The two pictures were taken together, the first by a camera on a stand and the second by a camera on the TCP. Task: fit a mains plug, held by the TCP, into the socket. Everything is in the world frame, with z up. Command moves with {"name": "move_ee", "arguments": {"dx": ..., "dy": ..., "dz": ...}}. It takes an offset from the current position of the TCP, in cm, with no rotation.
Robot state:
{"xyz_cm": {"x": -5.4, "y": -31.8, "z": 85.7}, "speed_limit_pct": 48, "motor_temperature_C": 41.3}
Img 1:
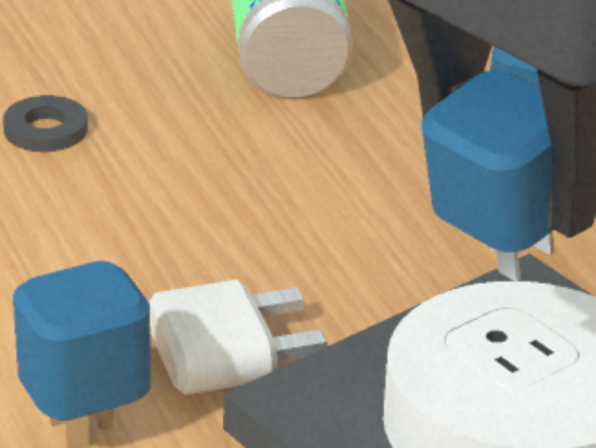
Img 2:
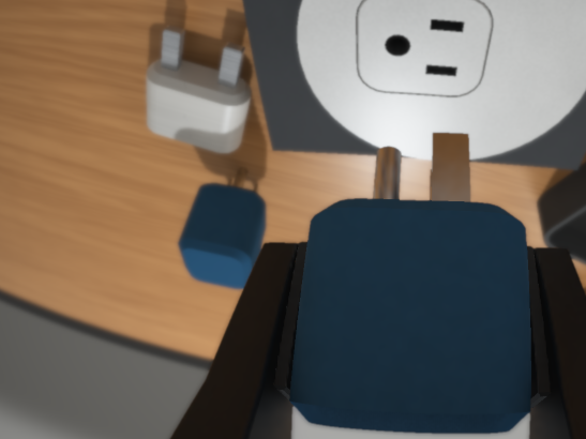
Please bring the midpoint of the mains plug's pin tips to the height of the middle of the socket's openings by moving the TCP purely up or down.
{"name": "move_ee", "arguments": {"dx": 0.0, "dy": 0.0, "dz": -3.2}}
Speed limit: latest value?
48%
